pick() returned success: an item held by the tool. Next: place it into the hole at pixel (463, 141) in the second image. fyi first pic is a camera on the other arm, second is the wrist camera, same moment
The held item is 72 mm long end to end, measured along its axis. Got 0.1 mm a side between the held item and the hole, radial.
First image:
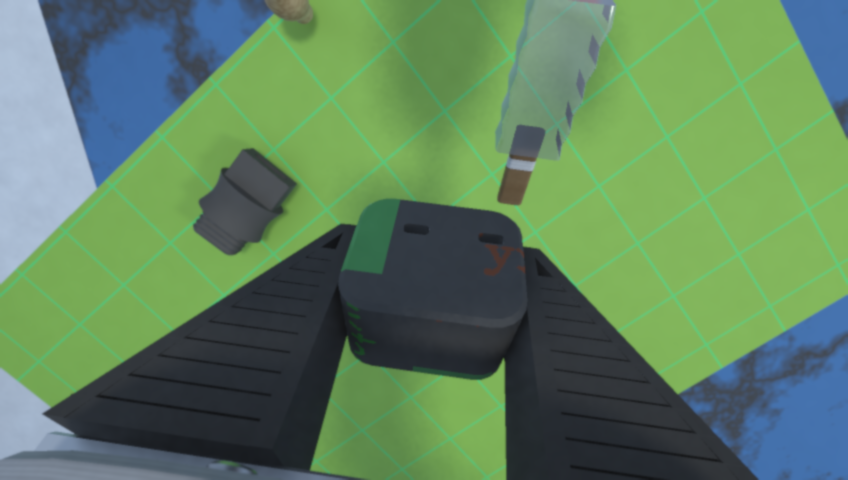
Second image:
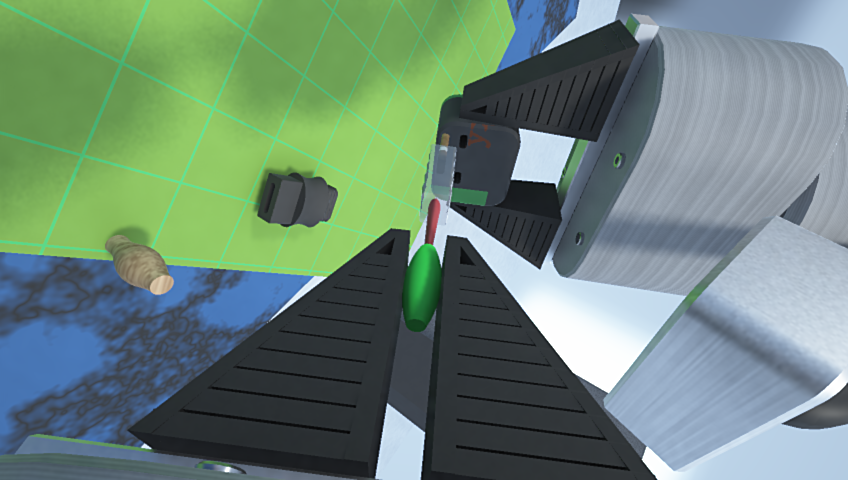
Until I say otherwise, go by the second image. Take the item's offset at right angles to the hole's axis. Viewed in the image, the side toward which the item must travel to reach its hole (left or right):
Right
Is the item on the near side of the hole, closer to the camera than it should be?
Yes
